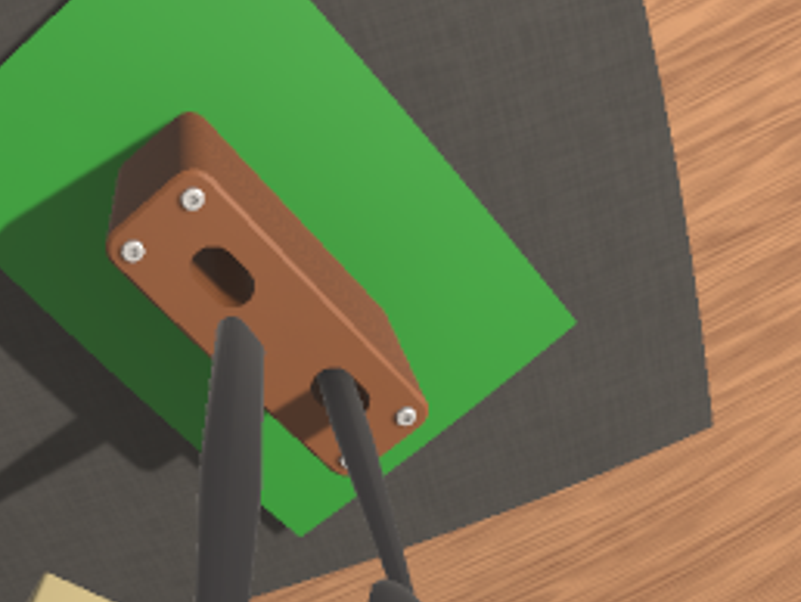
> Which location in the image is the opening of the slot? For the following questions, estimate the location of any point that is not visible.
(222, 277)

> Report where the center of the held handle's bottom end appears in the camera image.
(241, 331)

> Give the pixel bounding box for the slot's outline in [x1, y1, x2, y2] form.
[189, 246, 255, 307]

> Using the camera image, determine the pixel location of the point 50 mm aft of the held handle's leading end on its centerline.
(230, 484)

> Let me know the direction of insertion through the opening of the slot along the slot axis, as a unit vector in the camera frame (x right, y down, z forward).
[-0.10, -0.31, 0.94]

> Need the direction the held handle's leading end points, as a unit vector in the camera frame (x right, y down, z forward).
[0.00, -0.31, 0.95]

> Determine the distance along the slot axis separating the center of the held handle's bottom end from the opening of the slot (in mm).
18.2 mm

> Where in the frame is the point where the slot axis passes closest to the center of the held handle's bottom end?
(227, 316)

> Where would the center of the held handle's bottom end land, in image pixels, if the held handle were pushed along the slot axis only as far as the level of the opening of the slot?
(235, 291)

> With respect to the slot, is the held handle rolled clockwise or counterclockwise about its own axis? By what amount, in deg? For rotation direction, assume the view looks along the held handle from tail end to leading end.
Clockwise, 2.9°

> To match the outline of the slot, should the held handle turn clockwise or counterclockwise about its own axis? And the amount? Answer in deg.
Counterclockwise, 2.9°

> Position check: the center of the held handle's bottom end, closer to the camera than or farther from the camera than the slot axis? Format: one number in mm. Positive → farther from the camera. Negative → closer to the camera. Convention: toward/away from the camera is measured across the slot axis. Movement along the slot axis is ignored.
+3.5

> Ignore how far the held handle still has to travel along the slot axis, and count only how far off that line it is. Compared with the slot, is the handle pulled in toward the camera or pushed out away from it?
Pushed out

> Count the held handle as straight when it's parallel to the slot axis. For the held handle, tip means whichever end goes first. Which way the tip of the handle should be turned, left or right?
It should be turned to the left.

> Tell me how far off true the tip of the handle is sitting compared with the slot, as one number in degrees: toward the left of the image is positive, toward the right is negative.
-5.6°

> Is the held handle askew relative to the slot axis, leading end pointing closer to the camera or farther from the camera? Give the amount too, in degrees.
Farther, 1.1°
